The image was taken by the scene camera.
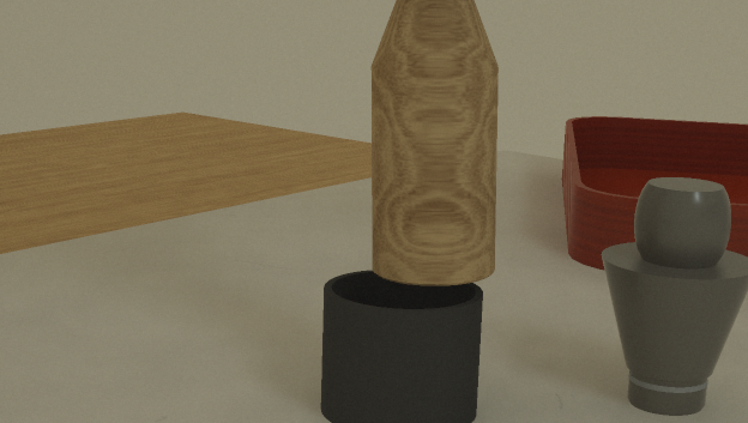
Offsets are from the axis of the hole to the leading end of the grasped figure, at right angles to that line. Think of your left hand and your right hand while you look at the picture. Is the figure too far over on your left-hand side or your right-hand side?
It's too far over on the right-hand side.

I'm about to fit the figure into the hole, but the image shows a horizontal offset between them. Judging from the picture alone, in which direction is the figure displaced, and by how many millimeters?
Right, 6.2 mm.

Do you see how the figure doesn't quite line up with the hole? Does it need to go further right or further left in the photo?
It needs to go further left.

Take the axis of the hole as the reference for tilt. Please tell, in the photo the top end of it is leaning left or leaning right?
left

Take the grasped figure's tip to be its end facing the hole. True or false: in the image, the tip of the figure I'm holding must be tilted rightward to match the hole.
False
